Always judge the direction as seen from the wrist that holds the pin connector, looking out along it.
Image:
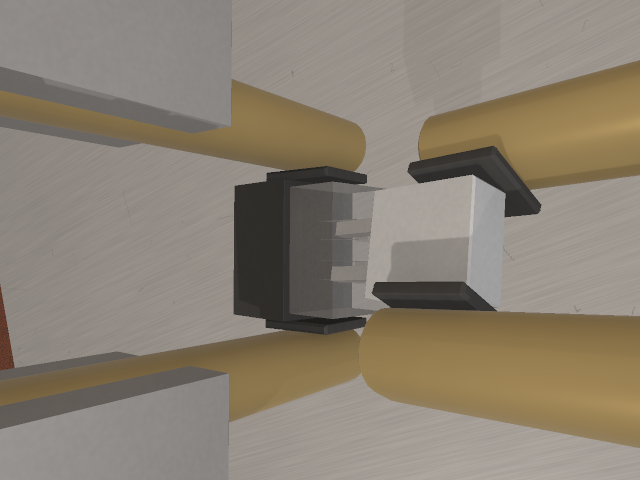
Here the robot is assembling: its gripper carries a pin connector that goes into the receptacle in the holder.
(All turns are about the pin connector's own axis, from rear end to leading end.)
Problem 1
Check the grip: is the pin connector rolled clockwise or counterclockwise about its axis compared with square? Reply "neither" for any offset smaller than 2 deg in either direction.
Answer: Counterclockwise
